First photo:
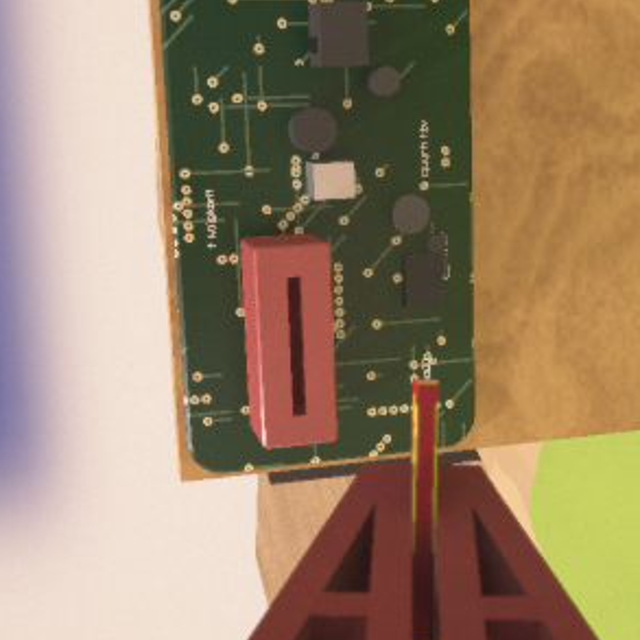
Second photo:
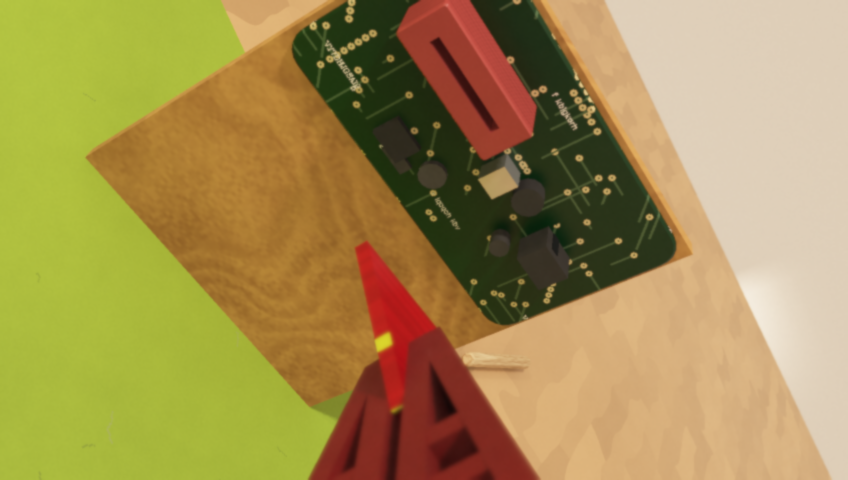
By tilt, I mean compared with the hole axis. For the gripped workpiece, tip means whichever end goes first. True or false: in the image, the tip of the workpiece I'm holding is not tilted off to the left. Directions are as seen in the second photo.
False
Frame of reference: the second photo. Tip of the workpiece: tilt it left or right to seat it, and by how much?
Right by 21°
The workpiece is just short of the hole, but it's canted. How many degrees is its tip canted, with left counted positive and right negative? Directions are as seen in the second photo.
+21°
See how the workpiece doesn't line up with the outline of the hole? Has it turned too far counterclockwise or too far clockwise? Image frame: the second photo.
clockwise
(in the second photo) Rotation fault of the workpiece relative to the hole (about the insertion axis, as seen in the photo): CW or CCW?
CW
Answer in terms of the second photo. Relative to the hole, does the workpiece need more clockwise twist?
No.
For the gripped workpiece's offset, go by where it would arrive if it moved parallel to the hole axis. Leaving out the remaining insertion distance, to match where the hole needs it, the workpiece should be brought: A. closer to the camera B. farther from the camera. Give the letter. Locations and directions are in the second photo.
B
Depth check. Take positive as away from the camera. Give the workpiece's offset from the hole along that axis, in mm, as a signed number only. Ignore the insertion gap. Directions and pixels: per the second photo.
-1
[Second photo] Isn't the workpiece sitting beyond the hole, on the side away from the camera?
No
